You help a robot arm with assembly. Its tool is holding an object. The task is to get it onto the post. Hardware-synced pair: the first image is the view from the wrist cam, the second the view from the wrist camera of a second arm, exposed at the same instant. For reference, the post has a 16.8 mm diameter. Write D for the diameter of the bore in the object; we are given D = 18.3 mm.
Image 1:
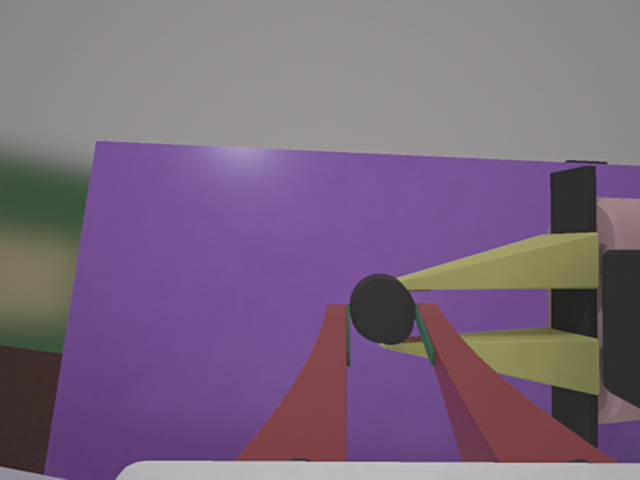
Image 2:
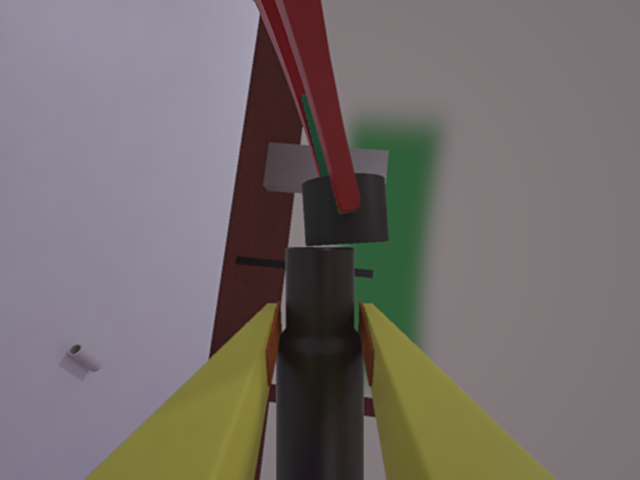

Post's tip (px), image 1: [390, 322]
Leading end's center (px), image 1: [379, 302]
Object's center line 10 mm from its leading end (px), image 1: [381, 307]
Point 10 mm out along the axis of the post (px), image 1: [393, 326]
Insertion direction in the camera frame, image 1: [0.04, 0.02, 1.00]
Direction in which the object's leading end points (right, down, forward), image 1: [0.06, -0.04, 1.00]
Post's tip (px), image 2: [320, 247]
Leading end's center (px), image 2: [346, 244]
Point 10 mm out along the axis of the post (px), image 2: [320, 206]
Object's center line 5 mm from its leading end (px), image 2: [345, 224]
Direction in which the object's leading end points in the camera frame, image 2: [0.06, 1.00, -0.02]
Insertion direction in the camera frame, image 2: [0.00, 1.00, 0.00]
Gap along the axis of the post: 1 mm
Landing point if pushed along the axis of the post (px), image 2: [346, 247]
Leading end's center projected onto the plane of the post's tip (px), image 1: [379, 302]
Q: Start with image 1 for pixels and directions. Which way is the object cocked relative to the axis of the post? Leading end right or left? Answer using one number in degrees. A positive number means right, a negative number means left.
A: 1
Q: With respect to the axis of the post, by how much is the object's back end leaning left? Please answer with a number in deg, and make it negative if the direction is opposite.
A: 1
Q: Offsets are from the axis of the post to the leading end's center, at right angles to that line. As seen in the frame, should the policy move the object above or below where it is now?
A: Below
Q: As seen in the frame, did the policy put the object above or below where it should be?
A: Above
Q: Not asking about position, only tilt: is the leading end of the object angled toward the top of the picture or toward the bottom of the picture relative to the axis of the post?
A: Up
